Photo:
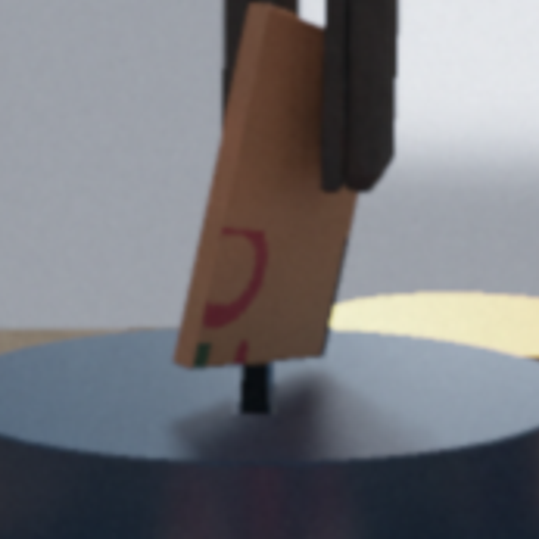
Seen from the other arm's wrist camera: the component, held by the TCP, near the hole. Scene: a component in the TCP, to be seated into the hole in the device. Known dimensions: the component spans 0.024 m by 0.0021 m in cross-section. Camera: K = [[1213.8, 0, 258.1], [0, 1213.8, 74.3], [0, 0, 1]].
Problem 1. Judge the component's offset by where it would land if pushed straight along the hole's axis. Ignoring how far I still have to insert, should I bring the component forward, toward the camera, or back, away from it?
I should bring it back.
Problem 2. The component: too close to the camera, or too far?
Too close
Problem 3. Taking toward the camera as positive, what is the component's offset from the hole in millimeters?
2 mm
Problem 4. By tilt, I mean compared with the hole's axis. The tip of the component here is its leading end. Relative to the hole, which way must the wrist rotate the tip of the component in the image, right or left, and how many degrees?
Right, 12 degrees
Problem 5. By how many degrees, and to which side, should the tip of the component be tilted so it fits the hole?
12° to the right
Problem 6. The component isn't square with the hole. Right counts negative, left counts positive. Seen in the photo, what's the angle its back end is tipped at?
-12°
